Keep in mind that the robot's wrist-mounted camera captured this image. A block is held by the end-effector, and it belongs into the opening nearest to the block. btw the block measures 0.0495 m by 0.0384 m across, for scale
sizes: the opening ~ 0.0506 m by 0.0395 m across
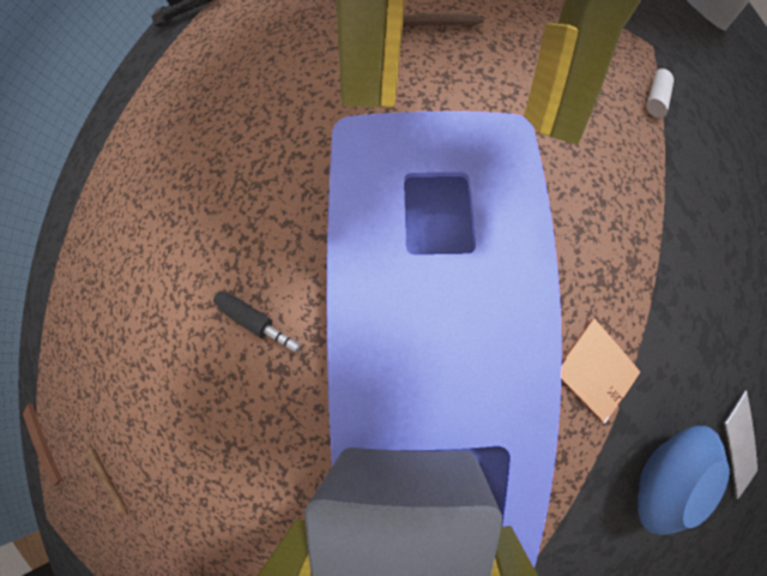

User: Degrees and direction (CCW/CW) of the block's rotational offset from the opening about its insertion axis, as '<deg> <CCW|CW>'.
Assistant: 2 CW
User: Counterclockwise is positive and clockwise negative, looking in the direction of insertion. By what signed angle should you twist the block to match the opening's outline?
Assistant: +2°
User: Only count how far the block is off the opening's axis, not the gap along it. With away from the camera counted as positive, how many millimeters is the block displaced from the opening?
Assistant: -2.5 mm
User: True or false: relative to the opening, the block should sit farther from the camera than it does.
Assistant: True
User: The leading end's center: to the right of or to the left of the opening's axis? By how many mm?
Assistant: 10.7 mm left
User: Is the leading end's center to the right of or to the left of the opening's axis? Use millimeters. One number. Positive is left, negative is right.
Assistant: 10.7
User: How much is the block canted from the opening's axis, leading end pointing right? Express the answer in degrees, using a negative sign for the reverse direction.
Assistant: 1
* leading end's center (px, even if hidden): (404, 521)
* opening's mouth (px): (441, 520)
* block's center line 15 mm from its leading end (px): (402, 552)
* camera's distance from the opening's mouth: 10.6 cm
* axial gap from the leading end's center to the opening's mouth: 2.9 mm
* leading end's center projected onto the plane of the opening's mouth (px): (405, 516)
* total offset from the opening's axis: 11.0 mm
